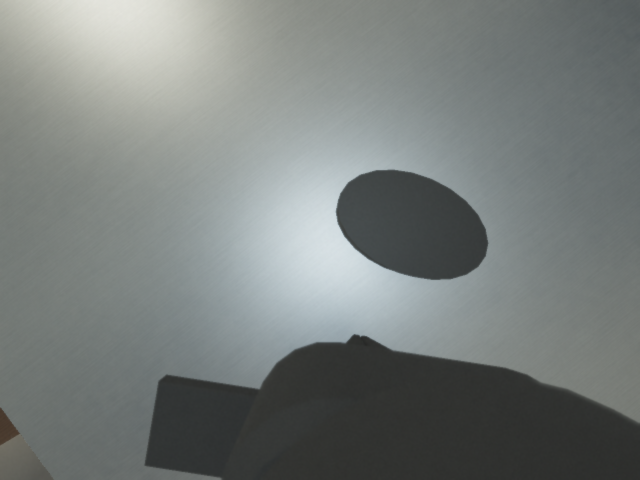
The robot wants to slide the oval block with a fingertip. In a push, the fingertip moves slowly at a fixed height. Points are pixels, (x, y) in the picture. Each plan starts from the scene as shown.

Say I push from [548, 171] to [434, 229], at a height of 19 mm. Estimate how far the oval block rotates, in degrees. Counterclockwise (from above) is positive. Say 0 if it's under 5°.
-17

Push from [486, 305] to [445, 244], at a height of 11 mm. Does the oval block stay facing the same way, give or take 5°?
No.

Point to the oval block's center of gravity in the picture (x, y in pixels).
[406, 226]

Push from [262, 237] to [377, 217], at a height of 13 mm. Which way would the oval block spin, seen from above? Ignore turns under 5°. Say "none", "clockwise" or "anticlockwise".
clockwise

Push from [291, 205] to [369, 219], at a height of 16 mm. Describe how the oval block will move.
It slides along with almost no turn.

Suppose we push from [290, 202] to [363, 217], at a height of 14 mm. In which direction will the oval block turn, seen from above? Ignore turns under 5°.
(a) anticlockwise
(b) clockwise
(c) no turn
c

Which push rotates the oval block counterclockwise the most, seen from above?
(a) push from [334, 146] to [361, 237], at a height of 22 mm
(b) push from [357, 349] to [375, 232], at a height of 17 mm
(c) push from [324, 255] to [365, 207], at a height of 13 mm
(a)
